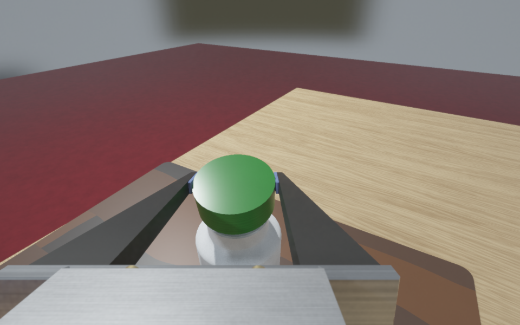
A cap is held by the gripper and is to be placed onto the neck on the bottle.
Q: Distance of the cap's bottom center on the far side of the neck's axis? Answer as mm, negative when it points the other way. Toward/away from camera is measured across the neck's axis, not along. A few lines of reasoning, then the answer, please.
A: Bottom at [236, 201], neck at [237, 213]
Gap along the axis ≈ 17.1 mm
Pushed straight on, it lands at [237, 218]
Its miss has a component of 5.4 px towards the camera
Scale that way ≈ 0.92 px/mm
Offset = 5.4 / 0.92 = 5.9 mm
So: -5.9
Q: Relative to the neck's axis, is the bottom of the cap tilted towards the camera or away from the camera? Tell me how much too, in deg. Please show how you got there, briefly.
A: If it were straight, the cap would be seen about 48° from end-on
It's seen about 40° from end-on
Its top leans 48 - 40 = 8° towards the camera, so its bottom points away from the camera
So: away, 8°
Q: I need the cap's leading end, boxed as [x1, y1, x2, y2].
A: [198, 175, 274, 234]
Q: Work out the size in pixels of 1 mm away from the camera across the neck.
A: 0.9
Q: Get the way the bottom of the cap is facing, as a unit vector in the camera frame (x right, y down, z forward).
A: [0.02, 0.75, 0.66]
